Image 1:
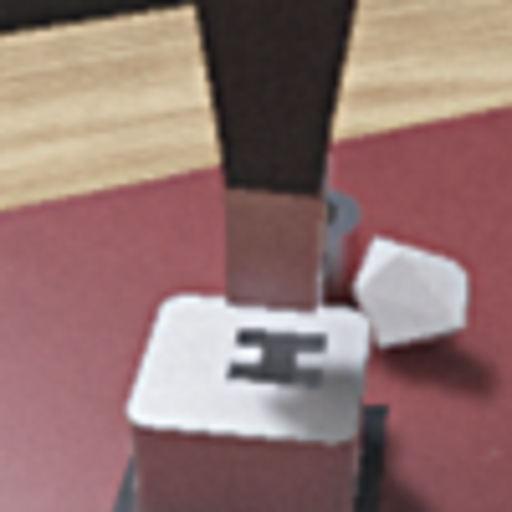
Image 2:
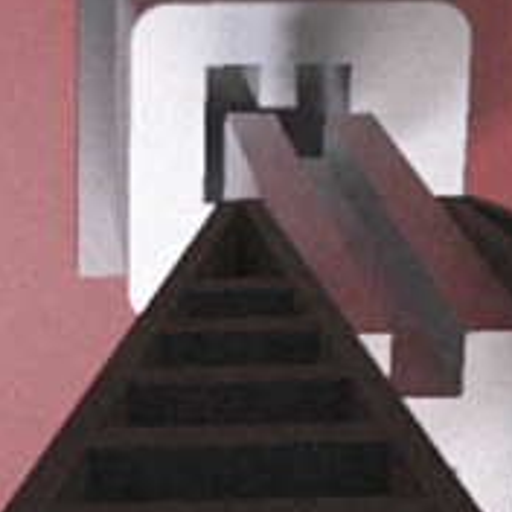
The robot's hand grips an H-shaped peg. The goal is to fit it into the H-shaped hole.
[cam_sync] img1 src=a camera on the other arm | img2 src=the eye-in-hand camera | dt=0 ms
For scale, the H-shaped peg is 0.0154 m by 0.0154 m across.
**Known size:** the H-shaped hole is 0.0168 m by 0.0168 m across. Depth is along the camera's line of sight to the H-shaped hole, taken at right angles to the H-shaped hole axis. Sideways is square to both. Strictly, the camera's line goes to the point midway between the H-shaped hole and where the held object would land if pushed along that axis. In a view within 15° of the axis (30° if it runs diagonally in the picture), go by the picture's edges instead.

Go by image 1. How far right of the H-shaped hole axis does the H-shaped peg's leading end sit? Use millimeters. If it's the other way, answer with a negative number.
-0.4
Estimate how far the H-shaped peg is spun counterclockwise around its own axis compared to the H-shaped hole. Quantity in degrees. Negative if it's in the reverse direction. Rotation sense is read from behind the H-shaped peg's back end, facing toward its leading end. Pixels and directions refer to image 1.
0
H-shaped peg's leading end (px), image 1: (276, 286)
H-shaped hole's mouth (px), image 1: (277, 356)
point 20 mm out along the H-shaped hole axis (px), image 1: (279, 259)
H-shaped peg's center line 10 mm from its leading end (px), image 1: (277, 234)
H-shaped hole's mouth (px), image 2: (276, 134)
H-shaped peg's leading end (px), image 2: (297, 183)
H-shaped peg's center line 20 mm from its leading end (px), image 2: (336, 261)
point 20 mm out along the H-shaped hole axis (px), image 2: (309, 198)
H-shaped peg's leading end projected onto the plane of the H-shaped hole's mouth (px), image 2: (274, 138)
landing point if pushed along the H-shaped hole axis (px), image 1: (275, 355)
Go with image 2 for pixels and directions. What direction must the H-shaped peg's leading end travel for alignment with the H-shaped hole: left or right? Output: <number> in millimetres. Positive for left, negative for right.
-0.4
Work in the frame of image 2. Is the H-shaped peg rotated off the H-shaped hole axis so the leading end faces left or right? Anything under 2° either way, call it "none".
none
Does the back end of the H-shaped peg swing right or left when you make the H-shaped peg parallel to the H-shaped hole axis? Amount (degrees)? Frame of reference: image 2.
0°
